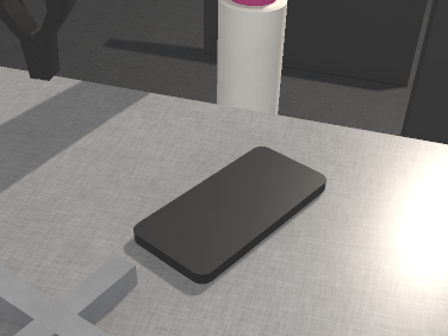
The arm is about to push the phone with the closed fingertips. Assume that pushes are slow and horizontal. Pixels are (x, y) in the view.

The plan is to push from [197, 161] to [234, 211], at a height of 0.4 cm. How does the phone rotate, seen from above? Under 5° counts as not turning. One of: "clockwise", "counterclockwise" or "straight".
straight
